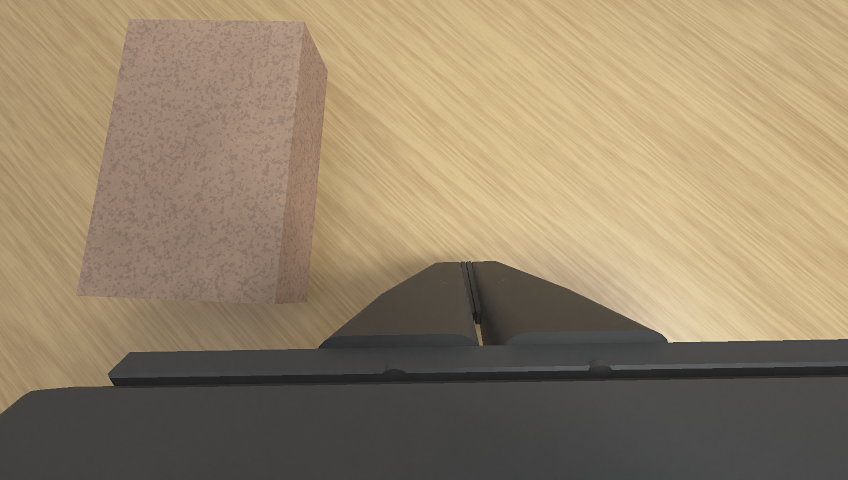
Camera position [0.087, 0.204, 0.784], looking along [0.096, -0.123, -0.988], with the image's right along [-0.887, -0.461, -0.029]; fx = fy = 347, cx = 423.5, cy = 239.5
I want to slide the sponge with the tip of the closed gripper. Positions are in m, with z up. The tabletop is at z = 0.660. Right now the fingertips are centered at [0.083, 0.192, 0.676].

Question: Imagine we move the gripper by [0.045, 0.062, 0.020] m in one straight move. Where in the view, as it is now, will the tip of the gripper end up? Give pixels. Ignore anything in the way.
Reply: [193, 400]

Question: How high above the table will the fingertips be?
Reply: 0.036 m

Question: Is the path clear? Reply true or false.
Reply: true
